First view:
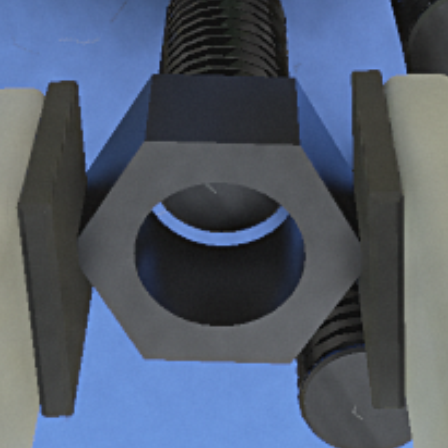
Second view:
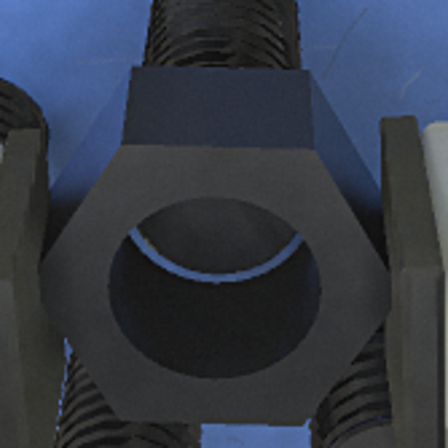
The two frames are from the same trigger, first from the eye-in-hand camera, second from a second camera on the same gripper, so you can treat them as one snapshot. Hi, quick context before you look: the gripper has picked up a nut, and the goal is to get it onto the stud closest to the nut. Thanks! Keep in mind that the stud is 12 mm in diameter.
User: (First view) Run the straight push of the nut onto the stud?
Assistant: Yes. It's lined up and straight, so slide it straight on.
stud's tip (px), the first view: (221, 175)
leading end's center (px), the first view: (221, 179)
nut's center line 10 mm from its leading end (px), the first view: (219, 254)
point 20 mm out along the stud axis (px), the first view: (218, 338)
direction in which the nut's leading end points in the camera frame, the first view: [0.03, -0.35, 0.94]
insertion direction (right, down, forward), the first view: [0.03, -0.35, 0.94]
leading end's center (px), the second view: (217, 198)
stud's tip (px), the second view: (217, 201)
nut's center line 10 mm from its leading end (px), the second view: (214, 288)
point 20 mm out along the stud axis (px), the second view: (210, 396)
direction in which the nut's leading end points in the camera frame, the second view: [0.03, -0.35, 0.94]
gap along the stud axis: 0.2 mm
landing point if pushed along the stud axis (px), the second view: (217, 197)
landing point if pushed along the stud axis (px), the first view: (221, 178)
